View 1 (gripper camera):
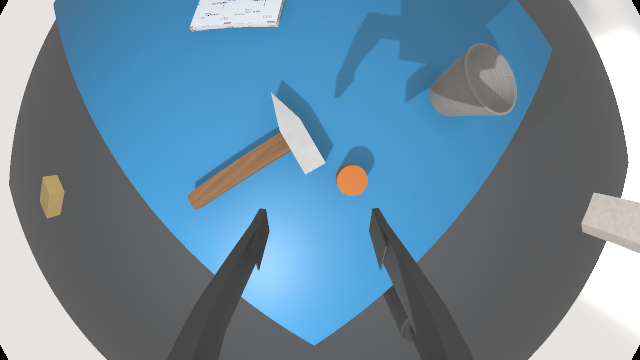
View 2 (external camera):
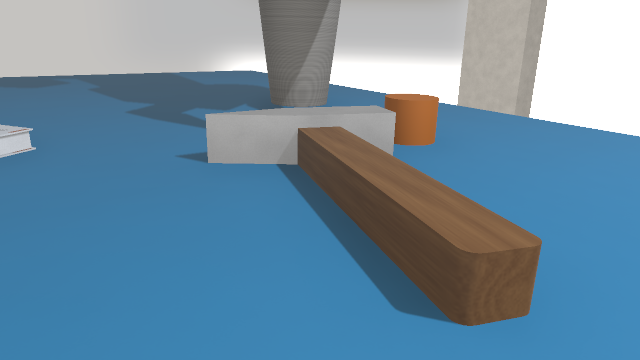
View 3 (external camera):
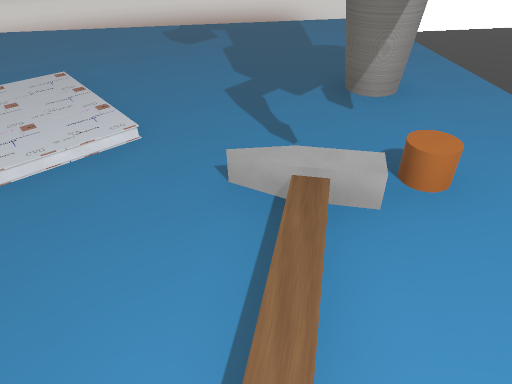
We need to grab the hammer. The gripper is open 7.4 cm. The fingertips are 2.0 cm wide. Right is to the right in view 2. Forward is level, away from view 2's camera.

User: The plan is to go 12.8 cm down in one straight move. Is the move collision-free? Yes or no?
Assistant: No
